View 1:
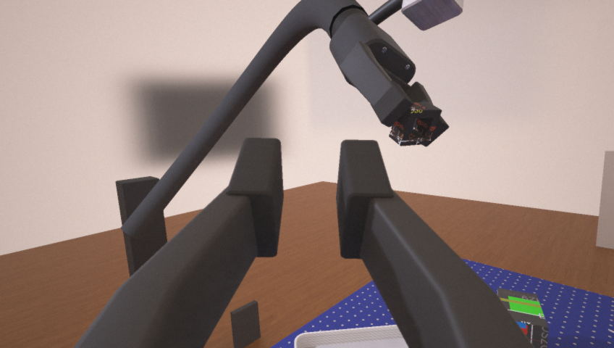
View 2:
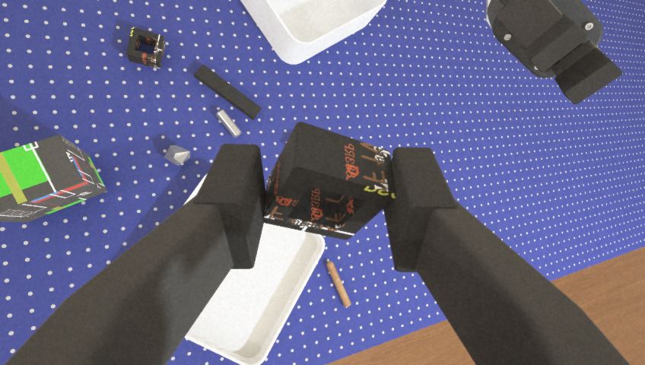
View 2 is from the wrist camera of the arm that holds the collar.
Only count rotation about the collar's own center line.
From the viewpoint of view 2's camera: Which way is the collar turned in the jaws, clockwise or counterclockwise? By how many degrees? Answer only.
Clockwise, 24°
